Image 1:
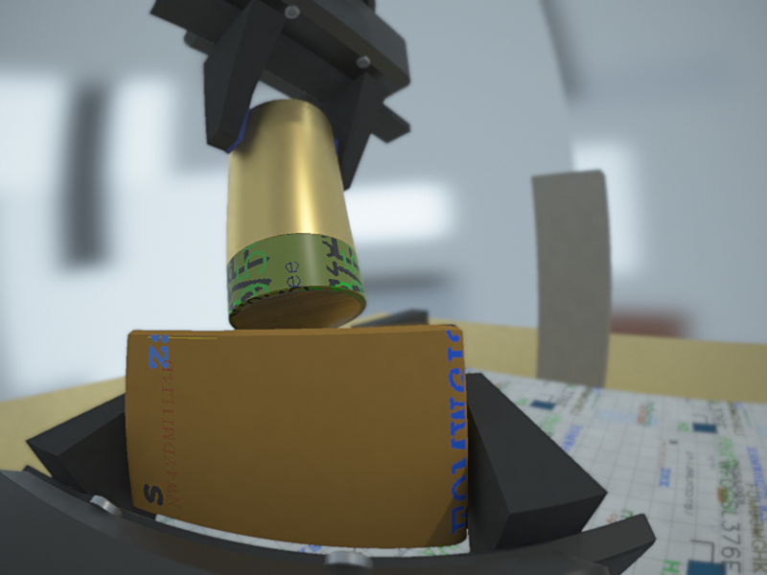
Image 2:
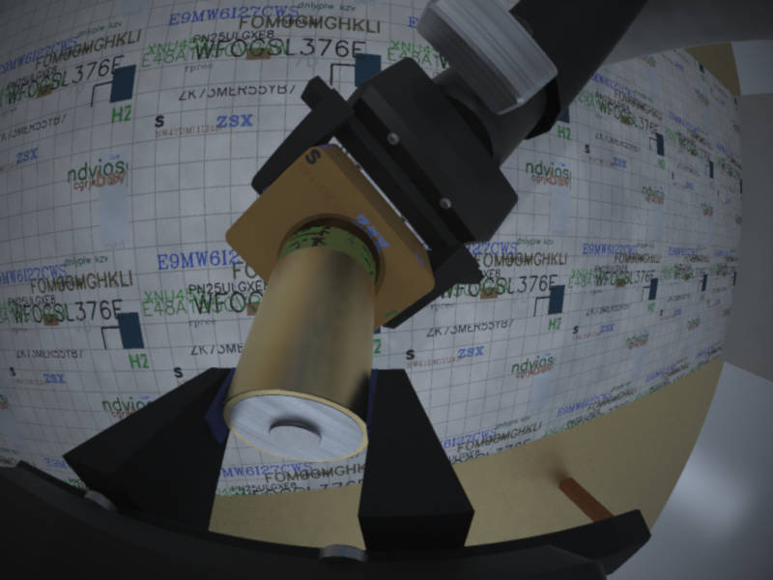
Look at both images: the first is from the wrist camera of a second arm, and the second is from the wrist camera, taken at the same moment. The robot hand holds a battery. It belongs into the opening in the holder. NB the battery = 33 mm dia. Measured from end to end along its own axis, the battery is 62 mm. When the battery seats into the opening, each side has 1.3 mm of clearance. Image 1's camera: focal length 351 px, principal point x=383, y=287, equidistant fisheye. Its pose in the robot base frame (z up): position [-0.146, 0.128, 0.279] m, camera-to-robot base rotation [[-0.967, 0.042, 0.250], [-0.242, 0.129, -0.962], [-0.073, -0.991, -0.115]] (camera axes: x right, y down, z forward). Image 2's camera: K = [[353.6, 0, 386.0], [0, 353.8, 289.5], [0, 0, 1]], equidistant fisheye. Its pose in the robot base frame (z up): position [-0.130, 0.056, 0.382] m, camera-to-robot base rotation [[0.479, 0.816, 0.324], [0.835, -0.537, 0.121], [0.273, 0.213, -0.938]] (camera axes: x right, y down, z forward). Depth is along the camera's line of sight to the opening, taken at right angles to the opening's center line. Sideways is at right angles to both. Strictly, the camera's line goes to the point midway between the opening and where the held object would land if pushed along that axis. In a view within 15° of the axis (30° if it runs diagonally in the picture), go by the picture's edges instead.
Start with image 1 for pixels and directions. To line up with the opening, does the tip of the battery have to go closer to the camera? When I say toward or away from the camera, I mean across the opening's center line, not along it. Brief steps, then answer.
Image 1: tip at x=298, y=317, opening at x=293, y=343
Image 2: tip at x=326, y=268, opening at x=330, y=267
Let g be the gap along the axis, d the offset away from image 1's camera, and s the offset to the right in image 1
s ≈ 1.1 mm
In image 1 it looks 5.9 mm out along the axis: 1.0 g - 0.09 d = 5.9
In image 2 it looks 0.8 mm out along the axis: 0.4 g + 0.91 d - 0.11 s = 0.8
Solving: g = 5.8 mm, d = -1.5 mm
So: No
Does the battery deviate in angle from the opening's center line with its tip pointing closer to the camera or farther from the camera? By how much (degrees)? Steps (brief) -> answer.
Tip at x=298, y=317
50 mm back along its center line: x=282, y=162
If it were straight, that would be at x=308, y=141
The difference has a component of 18.1 px farther from the camera
At about 1.96 px/mm, that's 18.1 / 1.96 = 9.2 mm
Its tail end leans asin(9.2 / 50) = 11° that way, so its tip points closer to the camera
So: Closer, 11°
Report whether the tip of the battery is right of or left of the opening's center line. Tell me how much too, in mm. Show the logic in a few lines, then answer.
Tip at x=298, y=317, opening at x=293, y=343
Gap along the axis ≈ 5.8 mm
Pushed straight in, it lands at x=298, y=342
Its miss has a component of 4.6 px right
Scale that way ≈ 4.26 px/mm
Offset = 4.6 / 4.26 = 1.1 mm
So: Right, 1.1 mm
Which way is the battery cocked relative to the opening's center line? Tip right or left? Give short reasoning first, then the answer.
Tip at x=298, y=317
50 mm back along its center line: x=282, y=162
If it were straight, that would be at x=308, y=141
The difference has a component of 24.4 px left
At about 3.37 px/mm, that's 24.4 / 3.37 = 7.2 mm
Its tail end leans asin(7.2 / 50) = 8° that way, so its tip points right
So: Right
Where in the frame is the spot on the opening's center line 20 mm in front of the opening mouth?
x=295, y=261
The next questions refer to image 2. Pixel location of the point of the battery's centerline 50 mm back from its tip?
x=302, y=392
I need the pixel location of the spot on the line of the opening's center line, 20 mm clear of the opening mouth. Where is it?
x=319, y=291
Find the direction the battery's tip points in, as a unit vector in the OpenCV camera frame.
[-0.01, -0.63, 0.78]
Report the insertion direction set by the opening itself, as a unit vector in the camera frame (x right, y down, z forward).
[0.02, -0.43, 0.90]
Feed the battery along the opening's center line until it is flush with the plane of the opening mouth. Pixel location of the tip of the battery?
x=329, y=262
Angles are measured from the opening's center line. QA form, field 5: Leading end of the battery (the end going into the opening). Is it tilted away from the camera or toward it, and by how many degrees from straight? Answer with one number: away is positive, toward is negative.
-12°
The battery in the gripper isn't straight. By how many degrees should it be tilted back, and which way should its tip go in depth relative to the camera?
12°, tip away from the camera
